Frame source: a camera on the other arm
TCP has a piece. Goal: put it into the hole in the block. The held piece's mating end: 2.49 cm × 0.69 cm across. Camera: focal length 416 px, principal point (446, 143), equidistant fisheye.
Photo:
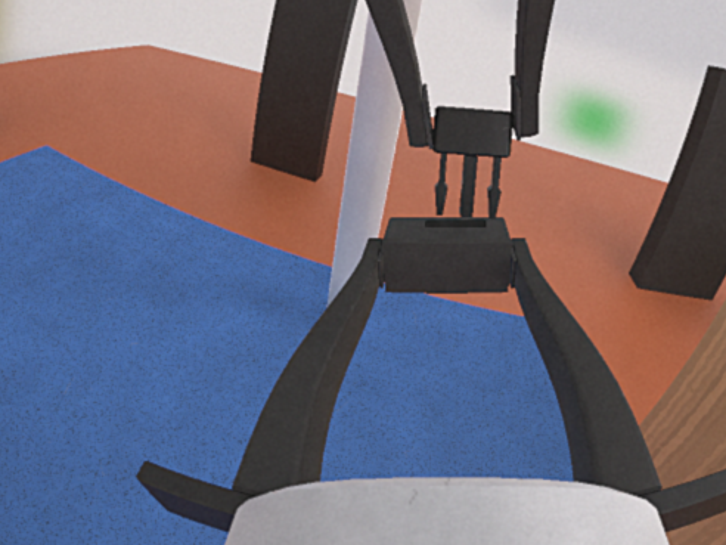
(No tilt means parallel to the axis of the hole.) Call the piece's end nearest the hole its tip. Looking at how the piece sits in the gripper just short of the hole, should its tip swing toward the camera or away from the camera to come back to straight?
Its tip should swing 7° away from the camera.
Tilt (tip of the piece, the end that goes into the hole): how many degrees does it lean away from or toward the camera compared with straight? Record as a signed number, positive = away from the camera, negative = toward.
-7°
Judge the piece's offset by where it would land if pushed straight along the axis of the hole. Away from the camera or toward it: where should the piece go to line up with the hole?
Away from it
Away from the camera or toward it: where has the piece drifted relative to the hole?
Toward it
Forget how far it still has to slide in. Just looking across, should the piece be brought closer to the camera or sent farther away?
farther away
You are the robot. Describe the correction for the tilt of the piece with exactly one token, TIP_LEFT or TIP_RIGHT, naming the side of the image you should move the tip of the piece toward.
TIP_RIGHT
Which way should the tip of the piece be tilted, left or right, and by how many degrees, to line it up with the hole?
Right, 4 degrees
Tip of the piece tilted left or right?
Left
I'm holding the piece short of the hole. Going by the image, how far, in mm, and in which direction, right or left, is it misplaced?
3.8 mm, right
